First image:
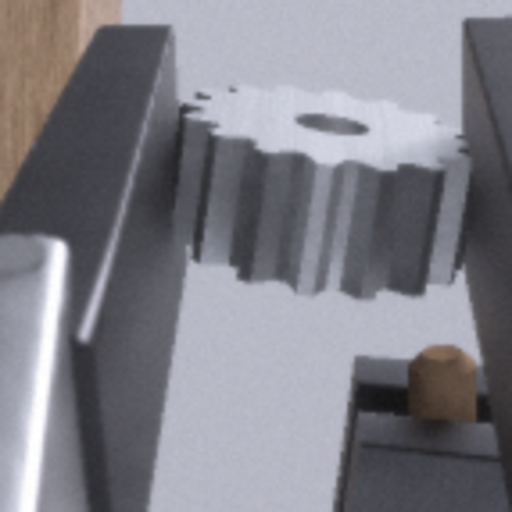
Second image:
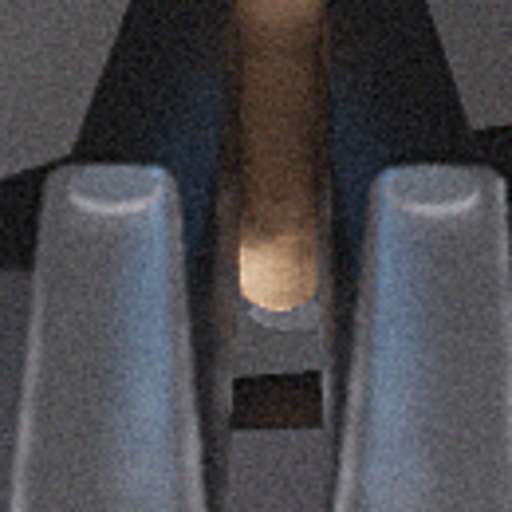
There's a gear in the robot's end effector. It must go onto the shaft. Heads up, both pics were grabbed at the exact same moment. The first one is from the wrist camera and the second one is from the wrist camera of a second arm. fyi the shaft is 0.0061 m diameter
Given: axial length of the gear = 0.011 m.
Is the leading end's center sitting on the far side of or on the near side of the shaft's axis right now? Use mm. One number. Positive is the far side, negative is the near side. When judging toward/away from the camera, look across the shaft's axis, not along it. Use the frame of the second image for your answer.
+11.3
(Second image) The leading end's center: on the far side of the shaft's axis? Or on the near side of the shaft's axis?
Far side
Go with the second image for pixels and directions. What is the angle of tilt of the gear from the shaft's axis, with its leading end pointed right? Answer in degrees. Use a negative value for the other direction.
+1
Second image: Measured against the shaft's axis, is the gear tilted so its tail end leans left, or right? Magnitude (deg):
Left, 1°
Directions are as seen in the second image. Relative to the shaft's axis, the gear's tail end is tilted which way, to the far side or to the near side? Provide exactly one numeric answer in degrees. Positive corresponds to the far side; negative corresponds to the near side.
-10
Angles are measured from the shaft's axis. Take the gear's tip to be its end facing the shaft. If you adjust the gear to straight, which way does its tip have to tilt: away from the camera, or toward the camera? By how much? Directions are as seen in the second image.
Toward the camera, 10 degrees
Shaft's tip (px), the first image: (442, 352)
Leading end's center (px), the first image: (312, 245)
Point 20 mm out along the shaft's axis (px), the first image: (441, 140)
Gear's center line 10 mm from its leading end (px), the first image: (330, 136)
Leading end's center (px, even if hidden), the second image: (287, 312)
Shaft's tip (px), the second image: (279, 296)
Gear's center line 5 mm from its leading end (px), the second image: (286, 359)
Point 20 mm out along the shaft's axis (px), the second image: (279, 471)
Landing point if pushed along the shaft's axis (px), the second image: (287, 215)
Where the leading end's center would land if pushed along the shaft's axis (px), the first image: (316, 358)
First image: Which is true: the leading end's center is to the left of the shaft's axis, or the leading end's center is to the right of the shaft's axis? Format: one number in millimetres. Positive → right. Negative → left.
-11.2
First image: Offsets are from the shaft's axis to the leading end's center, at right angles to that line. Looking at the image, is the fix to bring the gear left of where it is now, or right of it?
The fix is to bring it right.
